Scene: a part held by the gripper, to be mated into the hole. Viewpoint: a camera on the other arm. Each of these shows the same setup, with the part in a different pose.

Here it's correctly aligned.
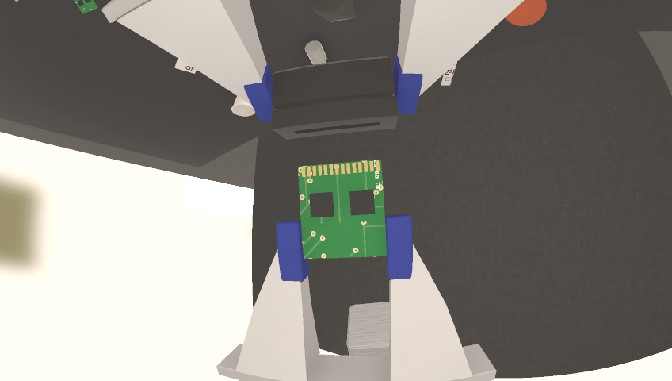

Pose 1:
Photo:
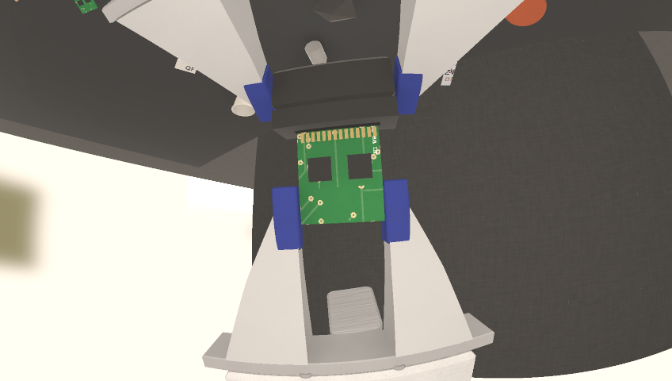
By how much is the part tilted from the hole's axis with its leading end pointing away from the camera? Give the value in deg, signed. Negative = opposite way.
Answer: 0

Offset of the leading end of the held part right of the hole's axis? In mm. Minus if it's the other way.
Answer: 0

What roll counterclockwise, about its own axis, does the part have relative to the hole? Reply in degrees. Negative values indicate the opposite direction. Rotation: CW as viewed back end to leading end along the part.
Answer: 0

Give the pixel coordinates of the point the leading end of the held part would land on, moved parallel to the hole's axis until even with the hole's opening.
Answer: [336, 127]

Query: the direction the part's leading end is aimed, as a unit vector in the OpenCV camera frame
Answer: [-0.06, -1.00, 0.05]

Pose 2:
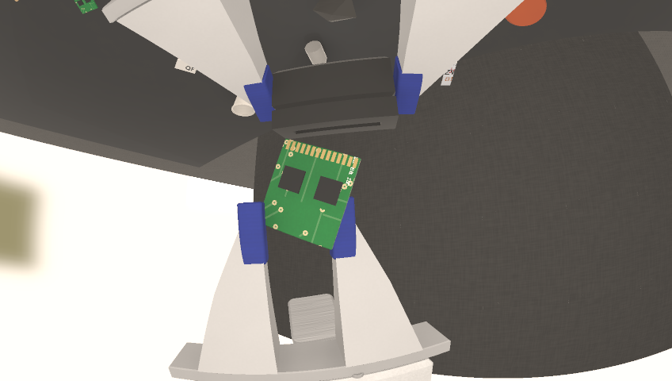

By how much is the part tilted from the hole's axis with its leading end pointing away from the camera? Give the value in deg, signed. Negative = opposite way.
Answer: 1

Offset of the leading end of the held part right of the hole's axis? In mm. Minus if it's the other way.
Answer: -6

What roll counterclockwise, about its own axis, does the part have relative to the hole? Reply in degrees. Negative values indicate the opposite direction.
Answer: 1

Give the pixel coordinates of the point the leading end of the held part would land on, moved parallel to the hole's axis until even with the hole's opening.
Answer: [321, 130]

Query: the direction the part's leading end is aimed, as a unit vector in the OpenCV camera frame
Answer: [0.31, -0.95, 0.07]

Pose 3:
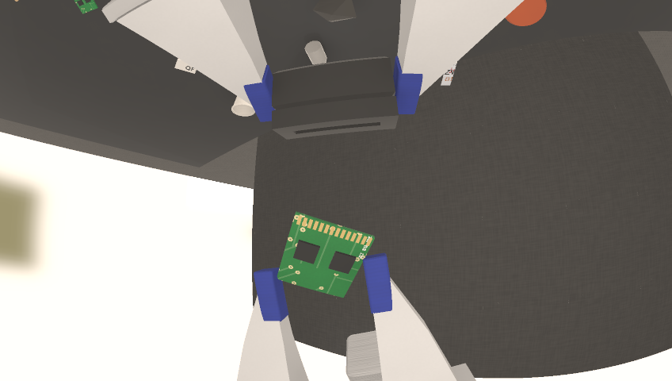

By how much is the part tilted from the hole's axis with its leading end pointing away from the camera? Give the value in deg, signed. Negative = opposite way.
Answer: -27

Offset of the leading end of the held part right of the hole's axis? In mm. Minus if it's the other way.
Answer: -2

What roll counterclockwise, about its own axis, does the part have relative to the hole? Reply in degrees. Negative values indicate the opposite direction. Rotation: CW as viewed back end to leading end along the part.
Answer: -11

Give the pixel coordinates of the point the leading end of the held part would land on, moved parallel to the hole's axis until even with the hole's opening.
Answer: [330, 128]

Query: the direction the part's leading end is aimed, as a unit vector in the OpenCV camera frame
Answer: [0.32, -0.87, -0.38]

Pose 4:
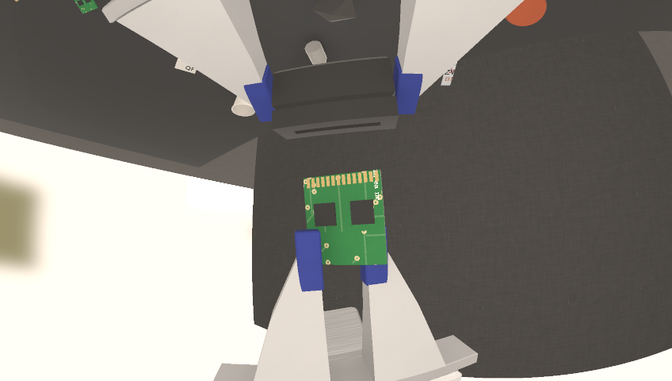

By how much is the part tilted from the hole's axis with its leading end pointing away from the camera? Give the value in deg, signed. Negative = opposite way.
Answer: 0

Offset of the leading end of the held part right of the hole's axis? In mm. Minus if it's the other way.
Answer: 0

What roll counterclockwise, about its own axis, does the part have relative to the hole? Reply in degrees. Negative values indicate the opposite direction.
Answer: 11

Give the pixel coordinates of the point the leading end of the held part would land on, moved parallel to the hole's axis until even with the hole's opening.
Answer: [337, 130]

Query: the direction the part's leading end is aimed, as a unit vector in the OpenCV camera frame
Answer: [-0.08, -1.00, 0.05]
